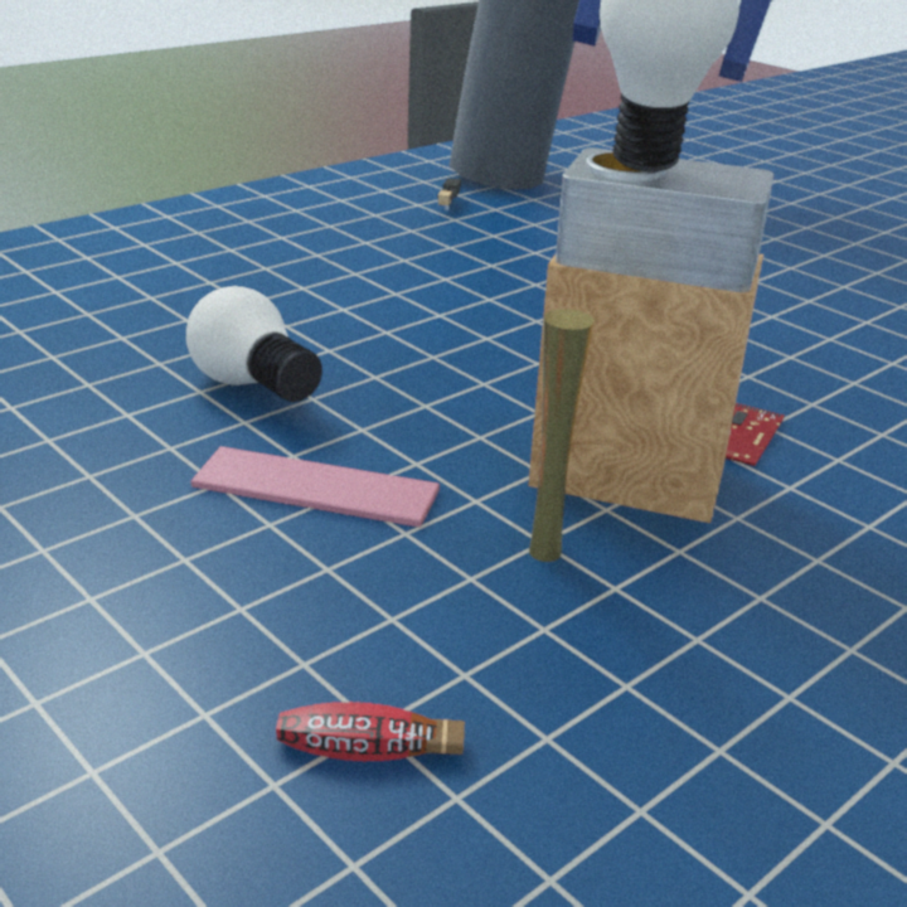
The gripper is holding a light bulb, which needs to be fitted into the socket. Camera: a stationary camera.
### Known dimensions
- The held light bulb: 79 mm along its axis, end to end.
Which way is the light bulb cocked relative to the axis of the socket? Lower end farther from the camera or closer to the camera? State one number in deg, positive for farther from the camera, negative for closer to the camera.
+11
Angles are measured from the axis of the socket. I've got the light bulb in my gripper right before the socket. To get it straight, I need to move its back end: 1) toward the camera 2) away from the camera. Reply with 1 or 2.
2
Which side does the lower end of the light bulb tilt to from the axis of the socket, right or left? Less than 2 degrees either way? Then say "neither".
neither
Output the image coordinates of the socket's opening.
(626, 161)
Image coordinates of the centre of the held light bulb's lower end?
(645, 156)
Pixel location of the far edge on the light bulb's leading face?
(647, 143)
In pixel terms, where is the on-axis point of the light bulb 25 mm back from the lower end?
(655, 94)
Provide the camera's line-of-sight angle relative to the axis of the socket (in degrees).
74
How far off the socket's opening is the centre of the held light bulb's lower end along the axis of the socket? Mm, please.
2.7 mm
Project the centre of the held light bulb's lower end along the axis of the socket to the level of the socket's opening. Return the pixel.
(644, 164)
